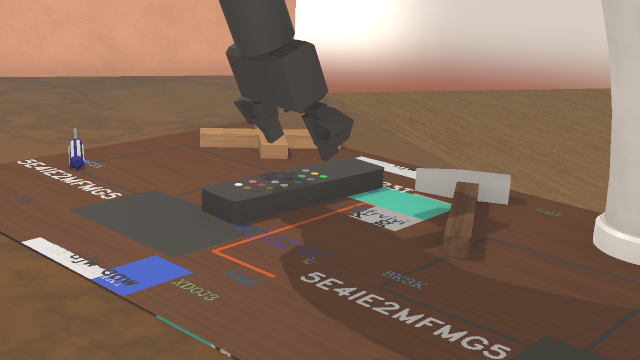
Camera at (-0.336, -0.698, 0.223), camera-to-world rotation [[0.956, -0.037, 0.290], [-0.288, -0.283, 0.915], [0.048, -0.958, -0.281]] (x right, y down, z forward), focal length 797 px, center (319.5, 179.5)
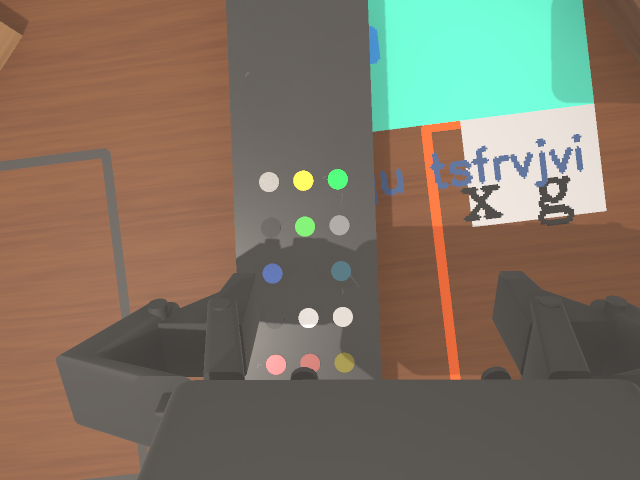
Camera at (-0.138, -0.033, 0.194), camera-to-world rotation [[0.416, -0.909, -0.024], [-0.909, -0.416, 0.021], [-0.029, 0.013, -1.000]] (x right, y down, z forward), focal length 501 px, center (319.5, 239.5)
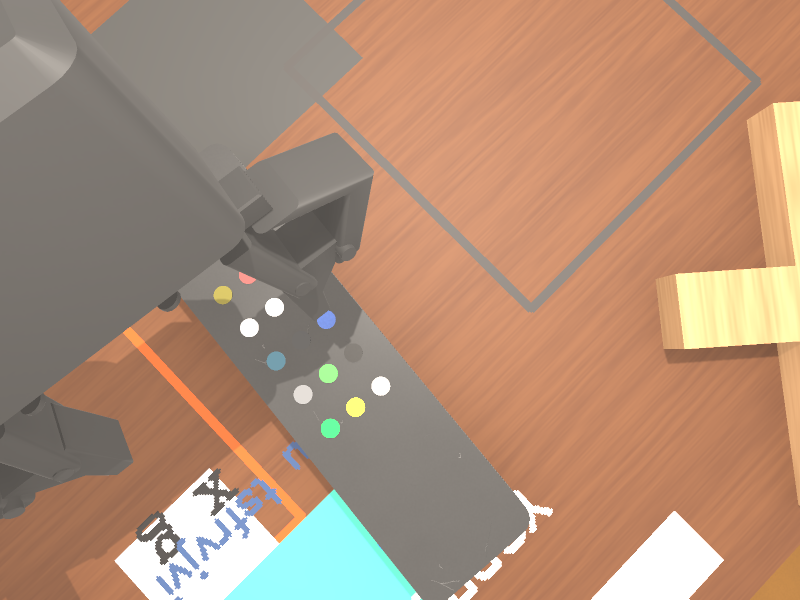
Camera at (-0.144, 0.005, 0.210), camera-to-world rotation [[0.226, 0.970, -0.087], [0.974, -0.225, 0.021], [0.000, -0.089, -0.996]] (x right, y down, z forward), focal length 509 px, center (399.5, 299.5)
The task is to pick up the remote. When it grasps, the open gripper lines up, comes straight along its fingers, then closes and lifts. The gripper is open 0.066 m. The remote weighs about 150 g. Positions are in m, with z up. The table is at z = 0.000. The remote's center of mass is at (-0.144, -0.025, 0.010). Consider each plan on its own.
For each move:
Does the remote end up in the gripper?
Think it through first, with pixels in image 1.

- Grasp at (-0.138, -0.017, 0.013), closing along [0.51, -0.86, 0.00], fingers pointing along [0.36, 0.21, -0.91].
Open fingertips: (277, 173) and (328, 189)
Their height above the table: 0.013 m
Way in: clear.
The fingers overlap it by 0.011 m from their tips.
Width at the pads: 0.049 m
Once gripped, the pads press on it head-on.
Weight: about 150 g
Center of mass: (298, 187)
The pads can hold that.
Answer: Yes.

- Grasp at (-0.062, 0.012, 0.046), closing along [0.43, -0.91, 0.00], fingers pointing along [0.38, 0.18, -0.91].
Open fingertips: (346, 130) and (395, 144)
Their height above the table: 0.046 m
Way in: clear.
Between the pads: nothing. They close 0.026 m short of it.
Answer: No.
